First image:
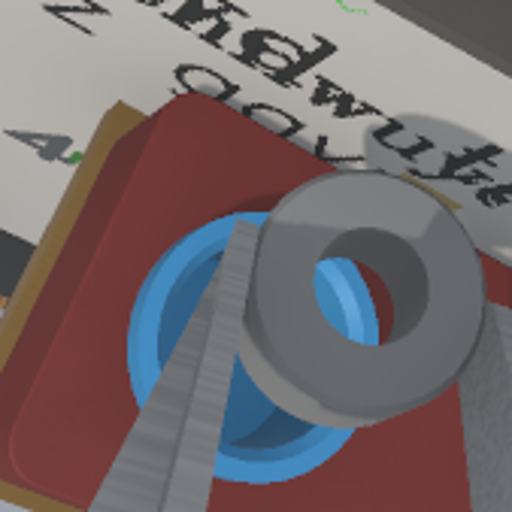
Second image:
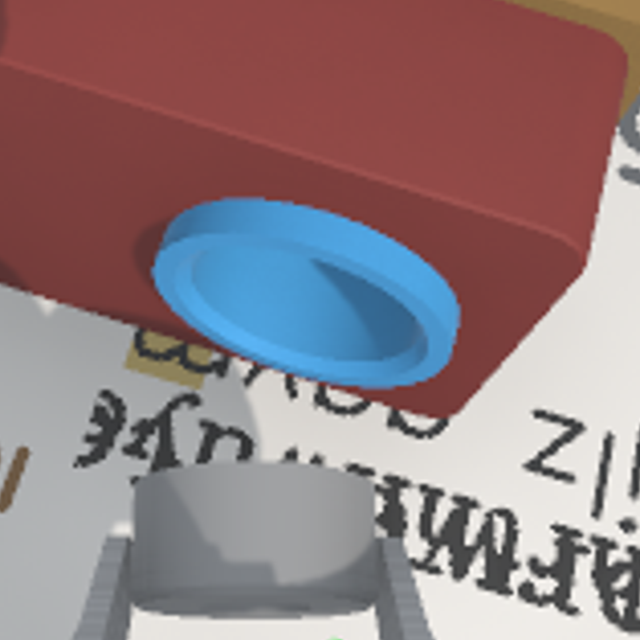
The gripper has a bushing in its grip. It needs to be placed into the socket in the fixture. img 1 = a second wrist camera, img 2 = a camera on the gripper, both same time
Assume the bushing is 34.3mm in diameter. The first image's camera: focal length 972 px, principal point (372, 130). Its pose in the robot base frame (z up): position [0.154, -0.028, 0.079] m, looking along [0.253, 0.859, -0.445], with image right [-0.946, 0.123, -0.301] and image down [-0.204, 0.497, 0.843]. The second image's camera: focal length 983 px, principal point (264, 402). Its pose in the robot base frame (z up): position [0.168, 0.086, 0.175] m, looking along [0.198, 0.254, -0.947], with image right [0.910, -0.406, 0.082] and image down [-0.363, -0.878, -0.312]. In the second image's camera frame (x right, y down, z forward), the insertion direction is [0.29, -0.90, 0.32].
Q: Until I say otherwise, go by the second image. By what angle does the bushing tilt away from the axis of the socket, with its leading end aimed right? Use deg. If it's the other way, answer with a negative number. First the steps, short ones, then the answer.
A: Leading end at (254, 490)
10 mm back along its center line: (254, 561)
If it were straight, that would be at (233, 557)
The difference has a component of 20.7 px right
At about 7.16 px/mm, that's 20.7 / 7.16 = 2.9 mm
Its back end leans asin(2.9 / 10) = 17° that way, so its leading end points left
Answer: -17
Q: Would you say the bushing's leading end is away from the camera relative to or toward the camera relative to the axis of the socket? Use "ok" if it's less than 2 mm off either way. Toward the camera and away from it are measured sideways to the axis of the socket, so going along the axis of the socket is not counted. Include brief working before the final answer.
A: The second image: leading end at (254, 490), socket at (299, 319)
The first image: leading end at (342, 310), socket at (267, 342)
Let g be the gap along the axis, d the offset away from the second image's camera, and s the offset to the right in the second image
s ≈ 1.3 mm
In the second image it looks 25.0 mm out along the axis: 0.91 g + 0.41 d = 25.0
In the first image it looks -3.0 mm across the axis (down is positive): -0.86 d - 0.51 s = -3.0
Solving: g = 26.2 mm, d = 2.7 mm
Answer: away
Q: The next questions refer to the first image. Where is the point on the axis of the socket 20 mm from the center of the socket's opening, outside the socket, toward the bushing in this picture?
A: (323, 334)
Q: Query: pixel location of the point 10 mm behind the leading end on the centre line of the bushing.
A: (360, 295)
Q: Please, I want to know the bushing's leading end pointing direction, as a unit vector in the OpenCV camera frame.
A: [-0.28, 0.38, 0.88]
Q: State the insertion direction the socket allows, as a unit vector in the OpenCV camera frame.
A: [-0.53, 0.24, 0.82]
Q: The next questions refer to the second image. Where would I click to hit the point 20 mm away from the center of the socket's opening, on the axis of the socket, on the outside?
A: (260, 442)
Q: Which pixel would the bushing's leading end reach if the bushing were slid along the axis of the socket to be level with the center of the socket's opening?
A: (305, 328)
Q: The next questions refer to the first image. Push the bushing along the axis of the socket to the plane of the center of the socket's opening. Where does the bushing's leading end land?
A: (266, 324)
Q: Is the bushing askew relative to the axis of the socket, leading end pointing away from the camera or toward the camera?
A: away
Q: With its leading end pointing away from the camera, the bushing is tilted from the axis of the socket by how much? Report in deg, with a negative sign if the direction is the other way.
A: +14
